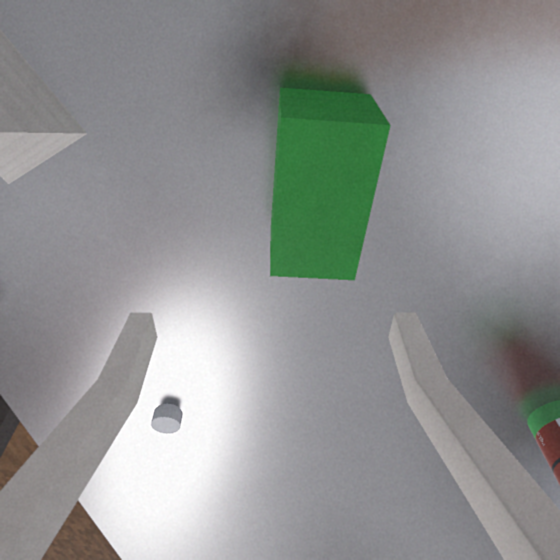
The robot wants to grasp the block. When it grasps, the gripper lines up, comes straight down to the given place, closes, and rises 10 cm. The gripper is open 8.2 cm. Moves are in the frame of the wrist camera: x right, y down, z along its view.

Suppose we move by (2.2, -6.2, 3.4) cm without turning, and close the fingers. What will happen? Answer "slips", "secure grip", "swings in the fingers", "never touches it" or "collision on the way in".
secure grip

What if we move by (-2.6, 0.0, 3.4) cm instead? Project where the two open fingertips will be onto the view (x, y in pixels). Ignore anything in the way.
(118, 317) and (310, 317)
